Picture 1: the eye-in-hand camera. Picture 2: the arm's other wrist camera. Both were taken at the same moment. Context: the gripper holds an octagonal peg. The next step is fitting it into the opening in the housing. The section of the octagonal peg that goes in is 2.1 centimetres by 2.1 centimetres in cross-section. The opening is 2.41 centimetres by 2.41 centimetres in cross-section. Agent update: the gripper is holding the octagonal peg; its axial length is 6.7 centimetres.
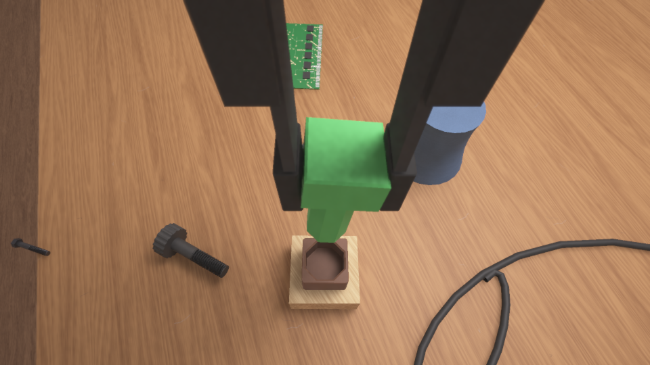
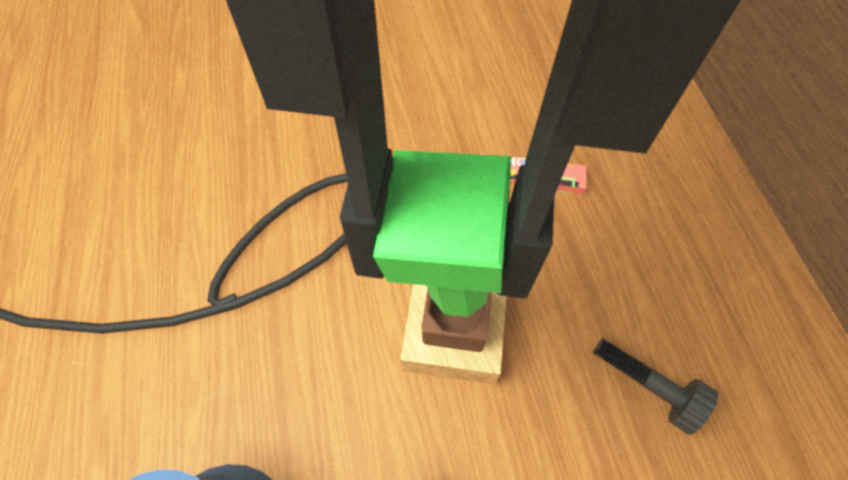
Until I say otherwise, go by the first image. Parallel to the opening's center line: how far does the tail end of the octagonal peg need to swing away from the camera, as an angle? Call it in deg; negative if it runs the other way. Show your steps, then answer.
Tip at (326, 224)
50 mm back along its center line: (340, 173)
If it were straight, that would be at (328, 179)
The difference has a component of 7.7 px away from the camera
At about 2.08 px/mm, that's 7.7 / 2.08 = 3.7 mm
Its tail end leans asin(3.7 / 50) = 4° that way, so its tip points towards the camera
=> -4
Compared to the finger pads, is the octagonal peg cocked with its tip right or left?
Left
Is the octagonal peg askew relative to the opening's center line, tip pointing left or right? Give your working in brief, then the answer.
Tip at (326, 224)
50 mm back along its center line: (340, 173)
If it were straight, that would be at (328, 179)
The difference has a component of 10.9 px right
At about 2.39 px/mm, that's 10.9 / 2.39 = 4.6 mm
Its tail end leans asin(4.6 / 50) = 5° that way, so its tip points left
=> Left
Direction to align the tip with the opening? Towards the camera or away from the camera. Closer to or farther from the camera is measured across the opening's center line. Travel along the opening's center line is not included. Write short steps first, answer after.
The first image: tip at (326, 224), opening at (325, 259)
The second image: tip at (459, 288), opening at (457, 304)
Let g be the gap along the axis, d the offset away from the first image's camera, and s the offset to the right in the first image
s ≈ -0.8 mm
In the first image it looks 18.8 mm out along the axis: 0.27 g + 0.96 d + 0.01 s = 18.8
In the second image it looks 6.1 mm out along the axis: 0.35 g - 0.93 d + 0.07 s = 6.1
Solving: g = 39.9 mm, d = 8.4 mm
=> Towards
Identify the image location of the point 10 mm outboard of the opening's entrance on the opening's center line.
(325, 255)
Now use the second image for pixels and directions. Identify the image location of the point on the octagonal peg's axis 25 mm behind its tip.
(455, 263)
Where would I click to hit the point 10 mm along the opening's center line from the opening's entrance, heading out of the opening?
(458, 296)
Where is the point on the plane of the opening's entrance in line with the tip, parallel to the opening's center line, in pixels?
(455, 322)
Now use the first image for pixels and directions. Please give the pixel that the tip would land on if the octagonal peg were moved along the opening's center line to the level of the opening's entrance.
(324, 247)
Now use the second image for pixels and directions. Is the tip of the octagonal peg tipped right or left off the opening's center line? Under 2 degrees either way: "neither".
Right
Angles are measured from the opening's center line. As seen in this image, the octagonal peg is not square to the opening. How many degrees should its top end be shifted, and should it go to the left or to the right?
6 degrees, to the right
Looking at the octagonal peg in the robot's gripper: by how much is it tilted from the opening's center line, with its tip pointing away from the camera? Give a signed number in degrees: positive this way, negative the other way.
4
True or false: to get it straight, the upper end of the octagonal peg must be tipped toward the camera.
False
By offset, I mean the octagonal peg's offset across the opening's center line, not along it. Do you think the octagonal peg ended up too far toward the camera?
Yes
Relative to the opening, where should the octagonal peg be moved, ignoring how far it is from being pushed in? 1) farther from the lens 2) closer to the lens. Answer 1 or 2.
1
